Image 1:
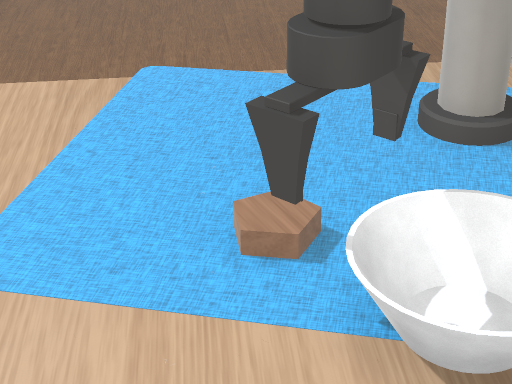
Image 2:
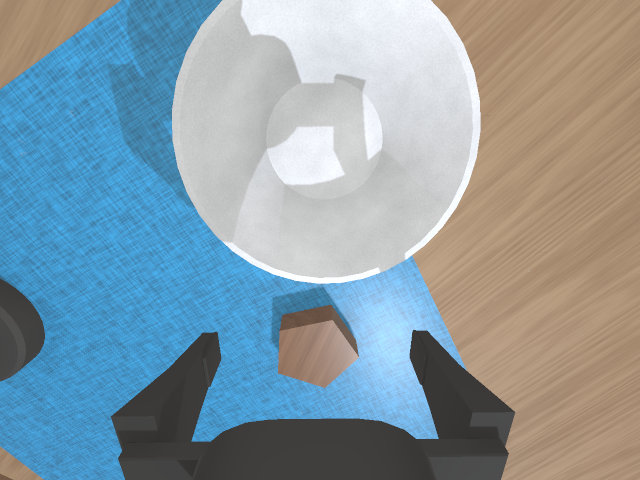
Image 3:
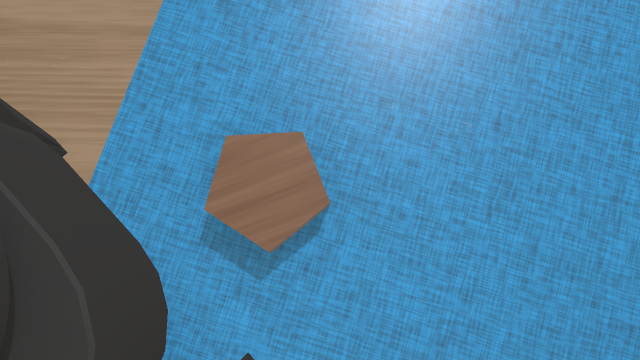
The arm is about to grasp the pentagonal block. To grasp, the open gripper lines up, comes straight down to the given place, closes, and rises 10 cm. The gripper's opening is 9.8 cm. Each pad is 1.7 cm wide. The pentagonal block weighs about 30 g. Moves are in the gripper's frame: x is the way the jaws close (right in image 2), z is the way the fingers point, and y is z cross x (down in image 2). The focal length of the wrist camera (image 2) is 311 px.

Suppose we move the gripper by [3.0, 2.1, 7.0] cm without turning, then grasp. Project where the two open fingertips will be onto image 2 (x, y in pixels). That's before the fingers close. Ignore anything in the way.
[291, 305] and [422, 304]

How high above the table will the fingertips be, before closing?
0.3 cm

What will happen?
A finger hits the pentagonal block on the way in.

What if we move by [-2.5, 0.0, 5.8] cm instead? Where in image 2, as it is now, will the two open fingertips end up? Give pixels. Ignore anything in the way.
[207, 289] and [350, 288]

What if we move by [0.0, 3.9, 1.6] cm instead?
[235, 380] and [396, 378]

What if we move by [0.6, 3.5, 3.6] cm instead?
[251, 351] and [399, 349]

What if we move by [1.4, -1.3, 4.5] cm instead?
[261, 280] and [415, 279]
